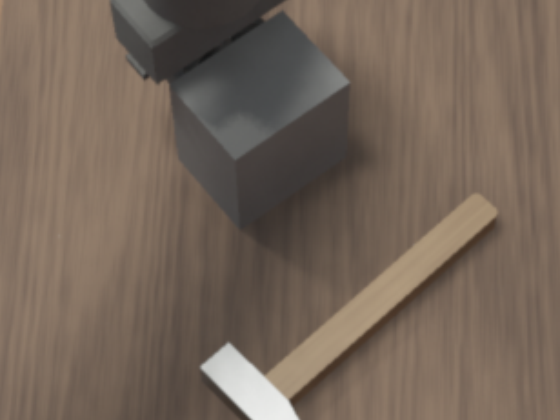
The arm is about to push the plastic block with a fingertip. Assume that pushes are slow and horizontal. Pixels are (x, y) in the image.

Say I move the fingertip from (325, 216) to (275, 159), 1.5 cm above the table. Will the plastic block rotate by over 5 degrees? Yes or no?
No
